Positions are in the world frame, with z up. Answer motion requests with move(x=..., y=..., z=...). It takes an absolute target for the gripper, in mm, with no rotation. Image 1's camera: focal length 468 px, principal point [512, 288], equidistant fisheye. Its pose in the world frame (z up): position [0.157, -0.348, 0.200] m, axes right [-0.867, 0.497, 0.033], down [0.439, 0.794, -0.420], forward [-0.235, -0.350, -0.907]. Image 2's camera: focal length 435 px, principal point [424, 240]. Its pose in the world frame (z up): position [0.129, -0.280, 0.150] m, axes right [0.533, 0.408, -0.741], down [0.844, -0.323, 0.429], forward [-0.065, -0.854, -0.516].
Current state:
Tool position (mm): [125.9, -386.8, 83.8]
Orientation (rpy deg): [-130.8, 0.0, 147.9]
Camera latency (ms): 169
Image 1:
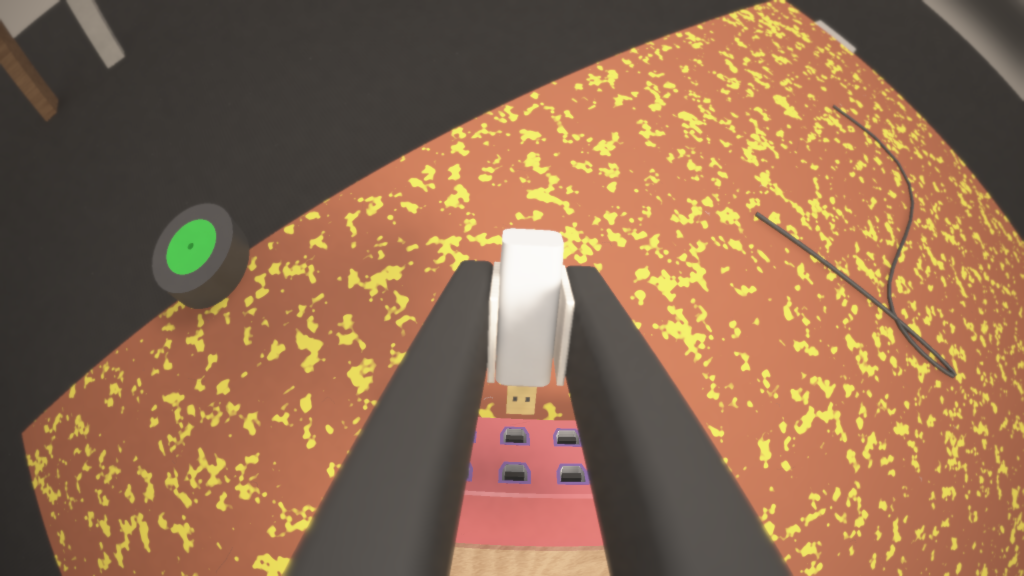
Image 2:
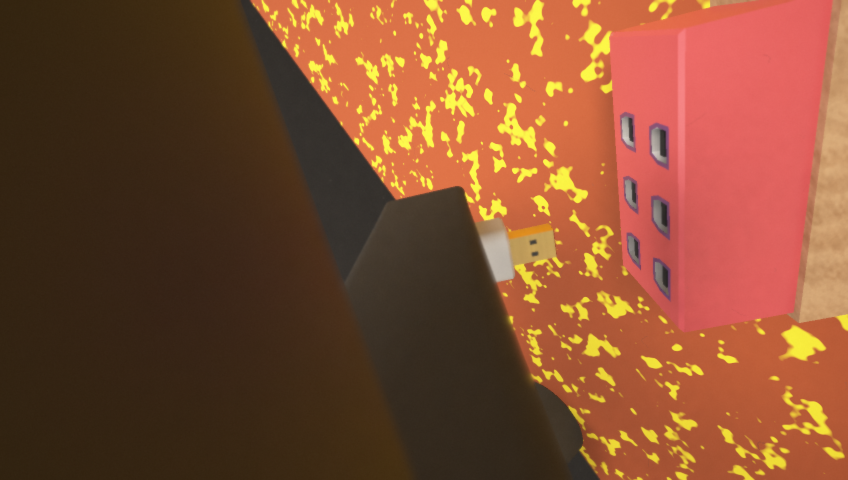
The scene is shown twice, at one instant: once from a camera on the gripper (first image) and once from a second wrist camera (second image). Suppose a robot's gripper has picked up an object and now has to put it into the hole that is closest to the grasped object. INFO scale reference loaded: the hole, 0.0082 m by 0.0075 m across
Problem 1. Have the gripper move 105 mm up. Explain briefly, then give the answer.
Now at [125.9, -386.8, 83.8]
Move by [0.0, 0.0, 105.0]
x: 125.9 + 0.0 = 125.9
y: -386.8 + 0.0 = -386.8
z: 83.8 + 105.0 = 188.8
Final answer: move(x=125.9, y=-386.8, z=188.8)
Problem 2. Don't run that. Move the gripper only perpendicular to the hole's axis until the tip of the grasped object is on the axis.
move(x=125.9, y=-386.8, z=83.8)
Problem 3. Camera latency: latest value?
169 ms
